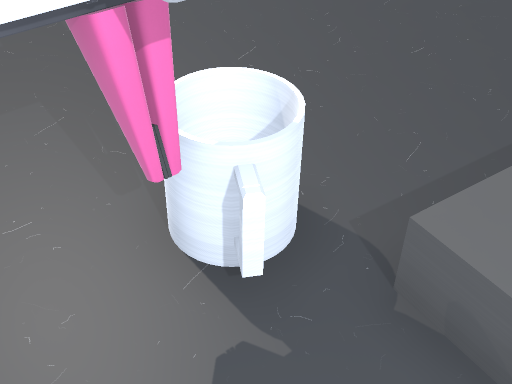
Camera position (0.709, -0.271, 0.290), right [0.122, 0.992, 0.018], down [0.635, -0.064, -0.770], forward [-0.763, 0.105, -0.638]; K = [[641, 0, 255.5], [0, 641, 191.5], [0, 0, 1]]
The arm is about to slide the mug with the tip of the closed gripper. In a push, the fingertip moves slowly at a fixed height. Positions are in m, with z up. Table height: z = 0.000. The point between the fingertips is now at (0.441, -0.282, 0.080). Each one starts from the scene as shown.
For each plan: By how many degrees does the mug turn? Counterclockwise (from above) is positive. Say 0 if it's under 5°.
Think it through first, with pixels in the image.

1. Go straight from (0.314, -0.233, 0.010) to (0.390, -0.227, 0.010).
Center of mass: (233, 180)
Path: (235, 141) to (255, 206)
Looking along the push, its line passes 0.015 m left of the center of mass.
Pushing on the left turns it clockwise.
Answer: -14

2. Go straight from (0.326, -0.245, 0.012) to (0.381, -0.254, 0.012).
Center of mass: (233, 180)
Path: (220, 150) to (213, 199)
Looking along the push, its line passes 0.015 m right of the center of mass.
Pushing on the right turns it counterclockwise.
Answer: 19
